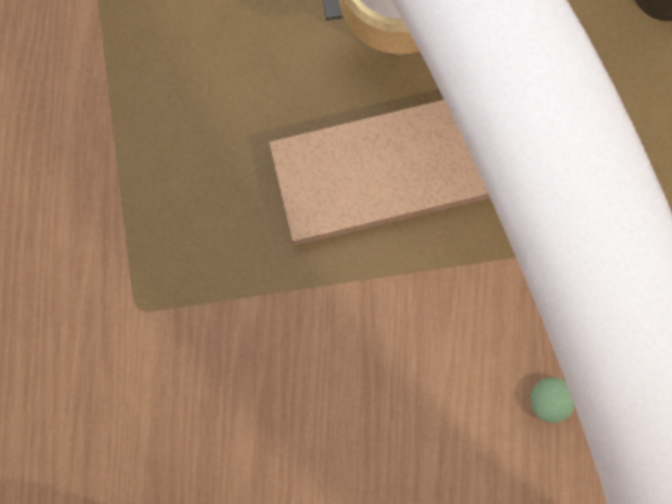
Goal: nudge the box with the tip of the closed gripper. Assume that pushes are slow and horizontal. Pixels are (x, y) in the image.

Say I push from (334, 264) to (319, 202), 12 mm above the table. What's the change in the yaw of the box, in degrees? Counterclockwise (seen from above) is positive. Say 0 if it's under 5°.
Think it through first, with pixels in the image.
In the image, it goes mostly up.
The center of mass is at (383, 169).
The push's line passes left of the center of mass.
Pushing up, left of the center of mass, turns it clockwise.
Answer: -17
